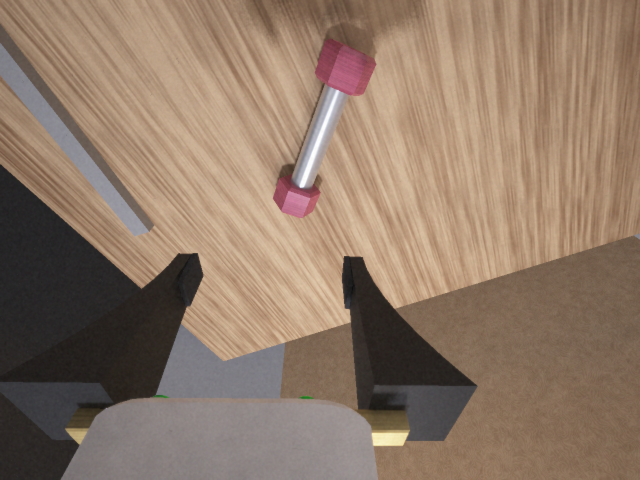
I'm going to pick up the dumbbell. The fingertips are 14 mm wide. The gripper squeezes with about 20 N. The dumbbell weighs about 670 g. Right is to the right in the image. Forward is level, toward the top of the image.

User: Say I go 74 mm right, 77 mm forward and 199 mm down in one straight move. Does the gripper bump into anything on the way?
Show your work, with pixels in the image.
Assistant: Path of the gripper's tip: [272, 265] to [381, 38]
Height above the table: 216 mm to 17 mm
After 204 mm, a finger hits the dumbbell at [333, 59].
Answer: Yes
